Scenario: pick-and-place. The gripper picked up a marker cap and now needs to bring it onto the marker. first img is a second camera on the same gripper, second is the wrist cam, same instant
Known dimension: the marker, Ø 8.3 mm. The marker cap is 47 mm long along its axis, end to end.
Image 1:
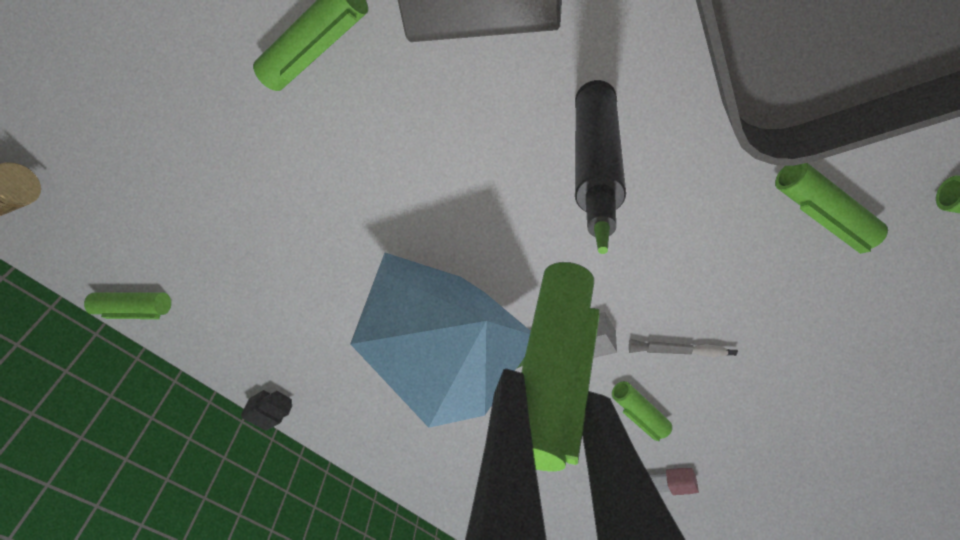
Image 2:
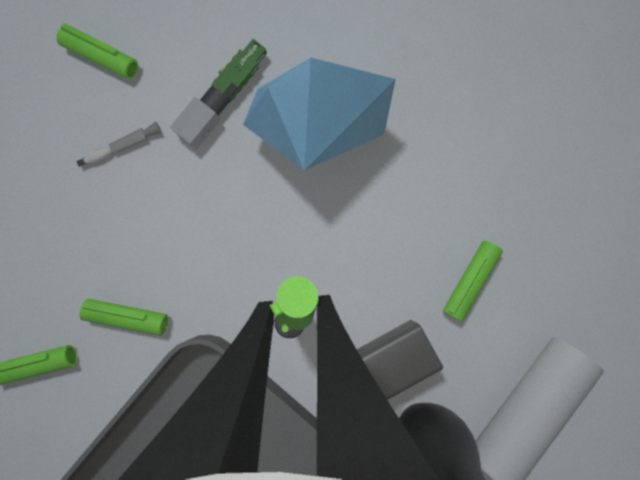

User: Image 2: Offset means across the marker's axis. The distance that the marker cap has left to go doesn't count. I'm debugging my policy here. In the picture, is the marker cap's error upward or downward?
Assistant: Upward
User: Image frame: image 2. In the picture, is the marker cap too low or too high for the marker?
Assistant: It's too high in the picture.
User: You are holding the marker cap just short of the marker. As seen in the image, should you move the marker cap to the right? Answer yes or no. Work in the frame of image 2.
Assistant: No
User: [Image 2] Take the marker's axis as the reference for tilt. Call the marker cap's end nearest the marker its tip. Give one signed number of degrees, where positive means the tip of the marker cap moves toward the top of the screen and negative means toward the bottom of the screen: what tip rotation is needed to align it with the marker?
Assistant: 11
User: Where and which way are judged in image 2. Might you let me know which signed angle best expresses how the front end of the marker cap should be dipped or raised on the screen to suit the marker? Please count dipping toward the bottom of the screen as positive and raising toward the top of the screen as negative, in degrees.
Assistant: -11°
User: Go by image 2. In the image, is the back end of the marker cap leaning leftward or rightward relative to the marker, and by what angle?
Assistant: Rightward, 3°
